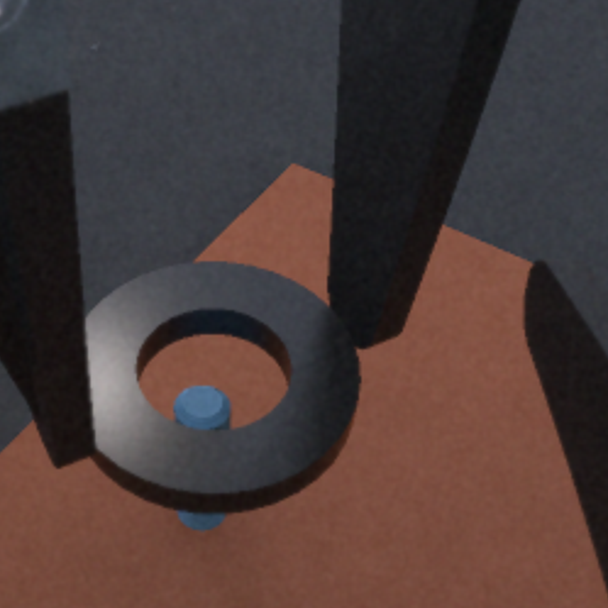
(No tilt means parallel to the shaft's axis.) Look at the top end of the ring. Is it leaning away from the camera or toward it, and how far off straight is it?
Toward the camera, 2.6 degrees
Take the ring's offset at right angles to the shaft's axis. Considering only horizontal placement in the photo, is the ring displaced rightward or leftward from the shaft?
It's displaced rightward.
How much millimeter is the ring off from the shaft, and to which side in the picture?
1.2 mm to the right
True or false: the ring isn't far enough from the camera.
True
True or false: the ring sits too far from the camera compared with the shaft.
False
